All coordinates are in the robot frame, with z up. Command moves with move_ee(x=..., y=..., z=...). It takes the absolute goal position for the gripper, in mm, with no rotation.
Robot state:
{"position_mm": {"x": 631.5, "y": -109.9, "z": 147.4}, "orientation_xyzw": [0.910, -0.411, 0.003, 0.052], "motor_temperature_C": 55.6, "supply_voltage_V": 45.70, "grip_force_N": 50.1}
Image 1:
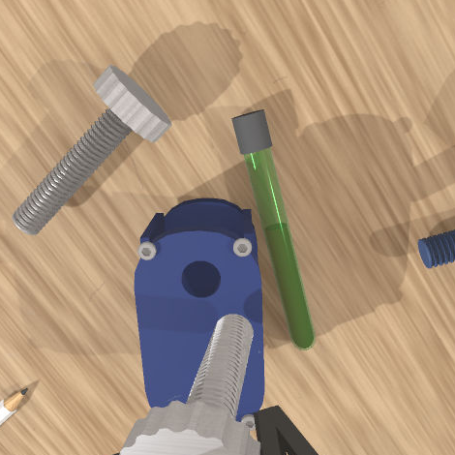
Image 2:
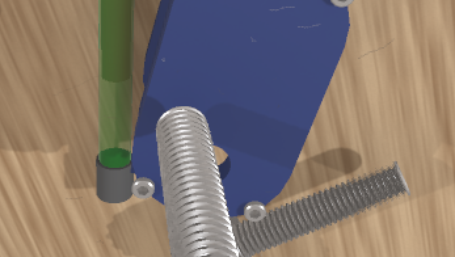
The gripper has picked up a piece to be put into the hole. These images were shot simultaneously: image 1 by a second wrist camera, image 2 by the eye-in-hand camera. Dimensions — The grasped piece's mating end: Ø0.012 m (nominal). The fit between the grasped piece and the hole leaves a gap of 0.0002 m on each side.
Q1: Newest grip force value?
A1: 50.1 N

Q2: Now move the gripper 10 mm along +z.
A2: move_ee(x=631.5, y=-109.9, z=157.4)
